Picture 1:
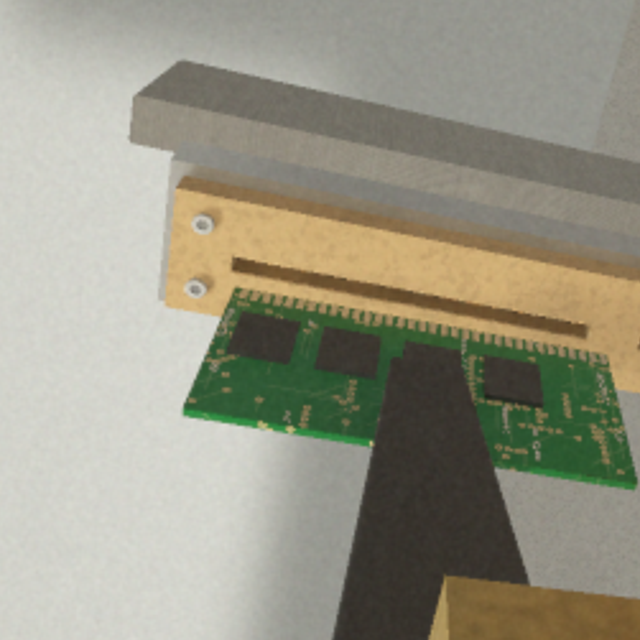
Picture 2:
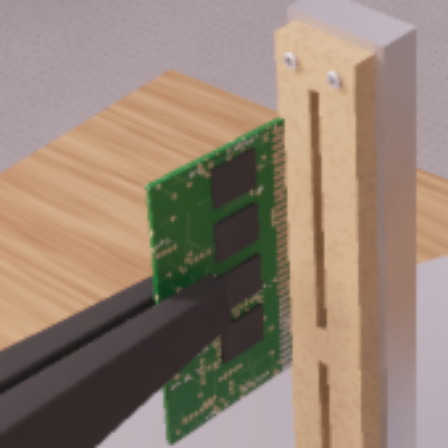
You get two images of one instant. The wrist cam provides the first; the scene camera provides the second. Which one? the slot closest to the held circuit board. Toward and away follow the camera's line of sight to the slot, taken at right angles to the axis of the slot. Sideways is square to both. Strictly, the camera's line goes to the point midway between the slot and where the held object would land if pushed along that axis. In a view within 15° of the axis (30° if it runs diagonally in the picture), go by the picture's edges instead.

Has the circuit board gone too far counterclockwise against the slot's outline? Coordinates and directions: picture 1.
Yes

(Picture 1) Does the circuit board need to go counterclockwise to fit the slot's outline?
No

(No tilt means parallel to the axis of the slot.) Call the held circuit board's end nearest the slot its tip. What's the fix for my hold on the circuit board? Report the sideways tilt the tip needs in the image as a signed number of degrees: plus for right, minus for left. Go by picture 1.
-3°

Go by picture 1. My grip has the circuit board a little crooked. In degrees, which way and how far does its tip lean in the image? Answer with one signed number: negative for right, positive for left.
-3°

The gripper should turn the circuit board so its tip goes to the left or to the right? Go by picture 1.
So the tip goes to the left.

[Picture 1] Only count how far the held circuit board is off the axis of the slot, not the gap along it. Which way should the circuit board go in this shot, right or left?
It should go left.

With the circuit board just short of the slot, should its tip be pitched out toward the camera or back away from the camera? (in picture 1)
Back away from the camera

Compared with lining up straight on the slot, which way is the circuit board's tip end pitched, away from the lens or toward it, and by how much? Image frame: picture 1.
Toward the lens, 2°
